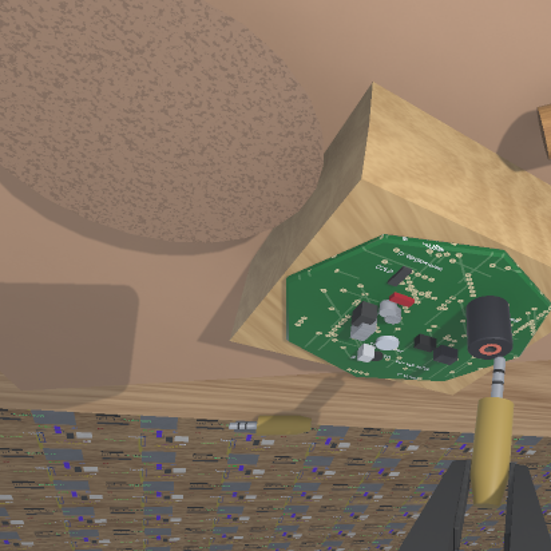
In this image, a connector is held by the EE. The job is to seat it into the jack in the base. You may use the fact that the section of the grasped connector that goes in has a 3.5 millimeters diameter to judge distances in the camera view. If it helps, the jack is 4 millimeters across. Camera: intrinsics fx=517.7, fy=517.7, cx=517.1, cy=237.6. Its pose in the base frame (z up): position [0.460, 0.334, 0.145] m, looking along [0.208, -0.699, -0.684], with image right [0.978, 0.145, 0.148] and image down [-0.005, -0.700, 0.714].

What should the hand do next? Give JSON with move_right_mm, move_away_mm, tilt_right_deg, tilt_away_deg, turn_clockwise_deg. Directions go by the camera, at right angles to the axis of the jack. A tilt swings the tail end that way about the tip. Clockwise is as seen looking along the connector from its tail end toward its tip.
{"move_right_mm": -2.7, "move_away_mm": -1.2, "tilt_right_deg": 9, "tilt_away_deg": -3, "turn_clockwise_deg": 0}

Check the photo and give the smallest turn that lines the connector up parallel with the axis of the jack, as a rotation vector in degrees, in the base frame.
[-4, 9, 0]

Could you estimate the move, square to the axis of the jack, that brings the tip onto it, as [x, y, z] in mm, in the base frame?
[-2.9, 0.7, -0.1]

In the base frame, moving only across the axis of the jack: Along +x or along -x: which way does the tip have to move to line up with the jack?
-x
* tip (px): (500, 358)
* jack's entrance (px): (490, 349)
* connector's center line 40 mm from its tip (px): (486, 503)
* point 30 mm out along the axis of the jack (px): (497, 450)
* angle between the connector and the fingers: 34°
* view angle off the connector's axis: 66°
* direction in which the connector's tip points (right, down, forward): [0.07, -0.80, 0.60]
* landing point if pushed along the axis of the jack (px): (499, 350)
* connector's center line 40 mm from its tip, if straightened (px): (511, 501)
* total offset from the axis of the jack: 3.0 mm
